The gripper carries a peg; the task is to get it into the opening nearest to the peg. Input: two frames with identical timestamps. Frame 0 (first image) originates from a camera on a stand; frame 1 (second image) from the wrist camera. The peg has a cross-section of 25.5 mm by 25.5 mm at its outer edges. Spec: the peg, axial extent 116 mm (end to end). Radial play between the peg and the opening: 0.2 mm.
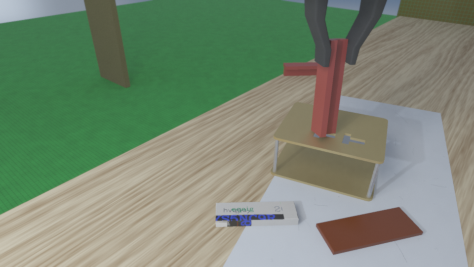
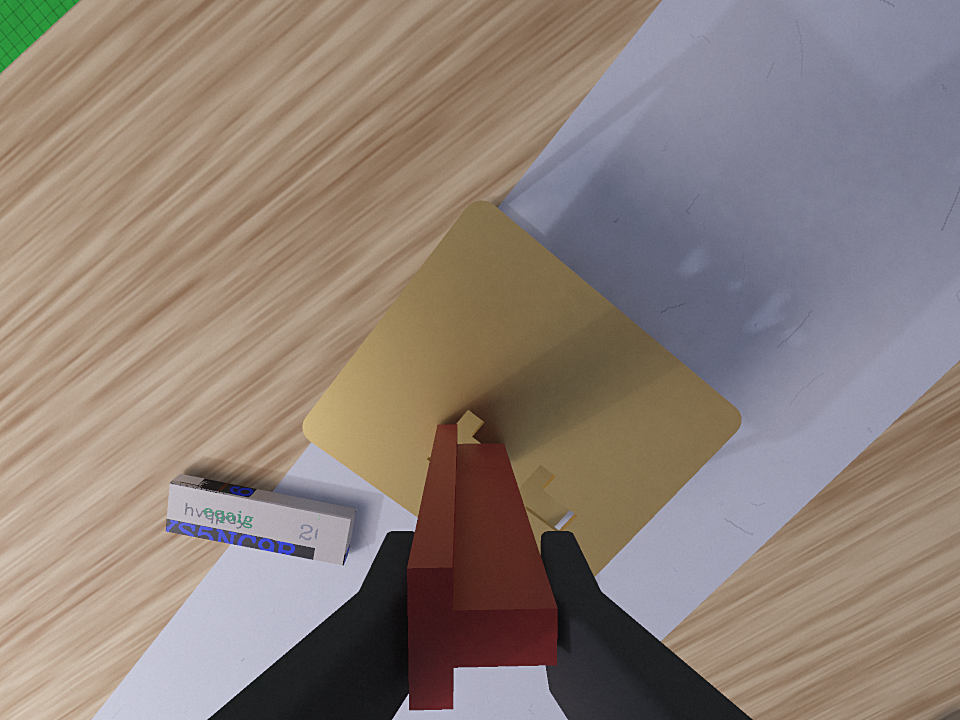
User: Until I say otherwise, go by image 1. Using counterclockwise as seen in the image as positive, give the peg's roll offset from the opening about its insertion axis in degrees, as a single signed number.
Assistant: 39
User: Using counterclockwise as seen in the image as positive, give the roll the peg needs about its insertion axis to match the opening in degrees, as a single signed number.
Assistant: -39
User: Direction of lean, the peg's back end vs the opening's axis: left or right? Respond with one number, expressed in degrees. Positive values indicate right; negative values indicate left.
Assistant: -3
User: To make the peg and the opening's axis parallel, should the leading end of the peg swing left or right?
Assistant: Left
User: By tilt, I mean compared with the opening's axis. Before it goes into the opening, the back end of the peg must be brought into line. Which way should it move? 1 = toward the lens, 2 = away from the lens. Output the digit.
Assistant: 1
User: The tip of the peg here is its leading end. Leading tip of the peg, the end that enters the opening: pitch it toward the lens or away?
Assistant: Away
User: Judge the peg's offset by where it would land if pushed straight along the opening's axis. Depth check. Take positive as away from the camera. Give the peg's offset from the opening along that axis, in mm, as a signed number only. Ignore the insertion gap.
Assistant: -0.7
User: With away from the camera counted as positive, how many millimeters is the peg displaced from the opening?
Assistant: -0.7 mm
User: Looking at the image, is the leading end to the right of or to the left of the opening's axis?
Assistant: Left
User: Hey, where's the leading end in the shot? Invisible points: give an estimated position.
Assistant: (324, 132)
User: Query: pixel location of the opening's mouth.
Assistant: (324, 133)
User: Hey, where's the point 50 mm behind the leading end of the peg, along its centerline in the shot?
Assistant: (329, 94)
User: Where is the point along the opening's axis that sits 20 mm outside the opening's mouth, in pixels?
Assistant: (327, 120)
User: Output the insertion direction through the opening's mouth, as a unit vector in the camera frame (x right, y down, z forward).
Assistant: [-0.01, 0.85, 0.52]
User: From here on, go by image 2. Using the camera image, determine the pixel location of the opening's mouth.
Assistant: (473, 454)
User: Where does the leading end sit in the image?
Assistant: (470, 456)
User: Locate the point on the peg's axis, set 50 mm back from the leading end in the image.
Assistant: (474, 502)
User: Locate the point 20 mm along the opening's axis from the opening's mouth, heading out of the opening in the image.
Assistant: (472, 477)
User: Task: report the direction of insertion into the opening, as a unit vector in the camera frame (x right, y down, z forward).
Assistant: [0.00, -0.24, 0.97]
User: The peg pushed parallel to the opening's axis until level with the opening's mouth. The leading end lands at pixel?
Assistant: (471, 454)
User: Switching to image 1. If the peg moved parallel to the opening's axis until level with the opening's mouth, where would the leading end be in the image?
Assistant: (324, 134)
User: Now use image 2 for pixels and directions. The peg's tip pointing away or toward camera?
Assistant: away
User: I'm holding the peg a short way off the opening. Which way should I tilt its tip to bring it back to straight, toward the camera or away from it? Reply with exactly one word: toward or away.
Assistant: toward
